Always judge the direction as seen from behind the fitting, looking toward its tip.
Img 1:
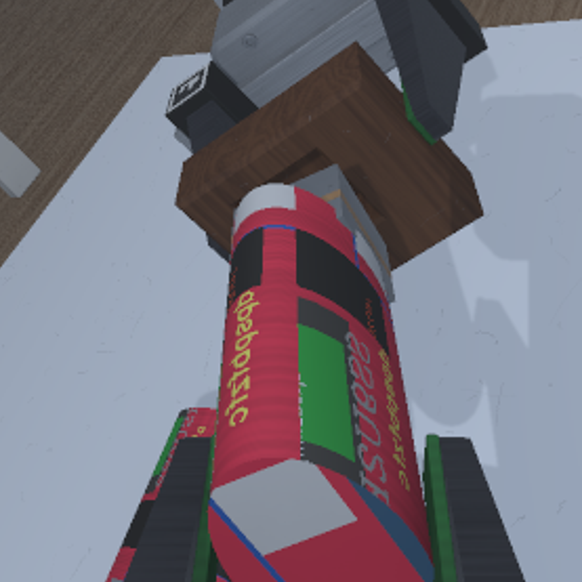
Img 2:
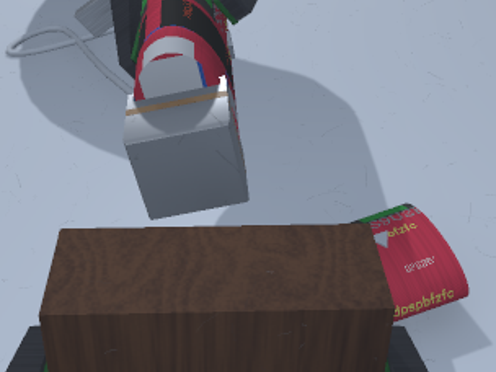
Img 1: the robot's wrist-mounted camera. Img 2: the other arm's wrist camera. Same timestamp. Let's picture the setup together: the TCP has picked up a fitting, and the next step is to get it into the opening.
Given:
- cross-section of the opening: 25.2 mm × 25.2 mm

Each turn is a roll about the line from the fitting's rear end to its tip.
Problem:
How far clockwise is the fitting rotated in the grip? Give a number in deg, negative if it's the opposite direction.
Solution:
-27
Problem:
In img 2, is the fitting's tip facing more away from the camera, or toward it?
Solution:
toward
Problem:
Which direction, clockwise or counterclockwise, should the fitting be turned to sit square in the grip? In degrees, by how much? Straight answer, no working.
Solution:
27° clockwise
